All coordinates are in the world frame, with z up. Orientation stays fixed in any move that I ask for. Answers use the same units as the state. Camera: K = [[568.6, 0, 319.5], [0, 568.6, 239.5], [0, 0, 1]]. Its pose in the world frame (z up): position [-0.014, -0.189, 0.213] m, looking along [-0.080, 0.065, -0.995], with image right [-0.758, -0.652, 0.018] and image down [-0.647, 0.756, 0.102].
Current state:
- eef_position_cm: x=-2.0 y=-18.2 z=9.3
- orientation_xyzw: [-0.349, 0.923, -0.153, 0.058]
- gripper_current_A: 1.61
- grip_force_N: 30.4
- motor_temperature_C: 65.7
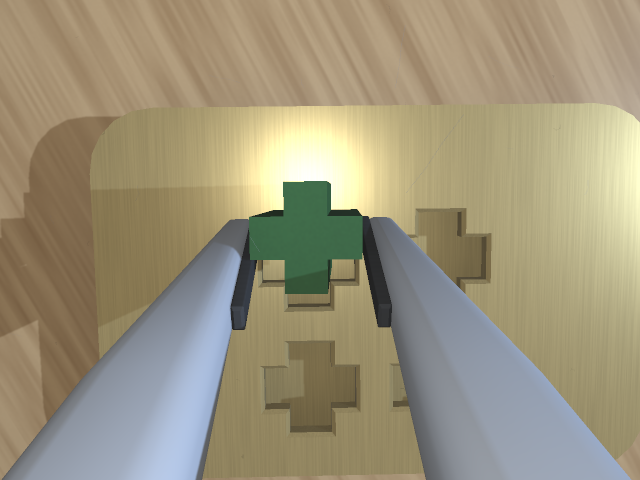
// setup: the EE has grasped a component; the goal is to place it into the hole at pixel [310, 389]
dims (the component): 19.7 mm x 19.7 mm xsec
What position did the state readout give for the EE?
x=-2.0 y=-18.2 z=9.3

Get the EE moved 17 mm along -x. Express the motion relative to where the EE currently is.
x=-1.7 y=0.0 z=0.0
